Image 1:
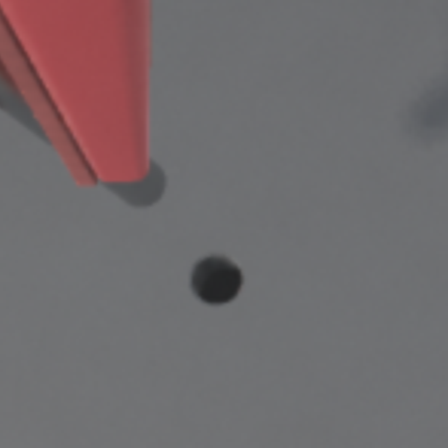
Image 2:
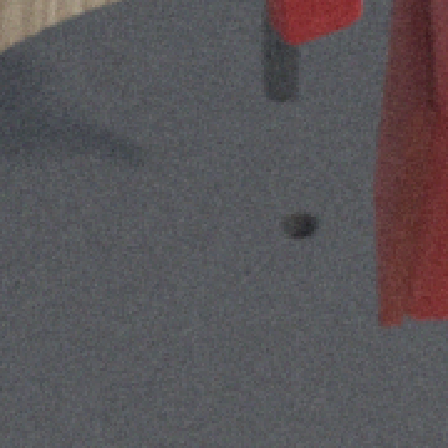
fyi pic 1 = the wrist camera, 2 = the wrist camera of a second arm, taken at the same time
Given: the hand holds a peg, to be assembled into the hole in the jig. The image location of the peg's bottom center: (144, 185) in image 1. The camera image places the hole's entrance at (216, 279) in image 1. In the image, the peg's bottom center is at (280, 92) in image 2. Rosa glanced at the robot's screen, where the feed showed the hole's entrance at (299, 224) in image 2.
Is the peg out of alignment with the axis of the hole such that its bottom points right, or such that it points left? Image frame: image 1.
right
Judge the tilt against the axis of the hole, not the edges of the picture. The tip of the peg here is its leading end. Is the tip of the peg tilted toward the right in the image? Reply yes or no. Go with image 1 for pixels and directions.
yes
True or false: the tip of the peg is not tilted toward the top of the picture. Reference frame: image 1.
True
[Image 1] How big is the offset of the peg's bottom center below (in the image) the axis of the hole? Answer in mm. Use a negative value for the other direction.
-3.6
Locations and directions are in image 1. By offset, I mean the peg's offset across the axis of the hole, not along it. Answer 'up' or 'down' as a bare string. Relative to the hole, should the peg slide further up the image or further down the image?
down
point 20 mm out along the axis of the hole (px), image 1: (191, 241)
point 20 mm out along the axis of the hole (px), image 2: (297, 119)
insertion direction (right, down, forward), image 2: [0.01, 0.59, 0.81]
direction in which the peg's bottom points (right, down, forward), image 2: [-0.01, 0.41, 0.91]
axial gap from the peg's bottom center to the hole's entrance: 28.5 mm
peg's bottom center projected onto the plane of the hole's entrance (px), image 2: (284, 245)
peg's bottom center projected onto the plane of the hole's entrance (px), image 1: (187, 247)
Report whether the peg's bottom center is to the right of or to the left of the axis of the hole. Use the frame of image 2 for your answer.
left
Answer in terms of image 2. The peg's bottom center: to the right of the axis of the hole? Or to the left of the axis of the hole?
left
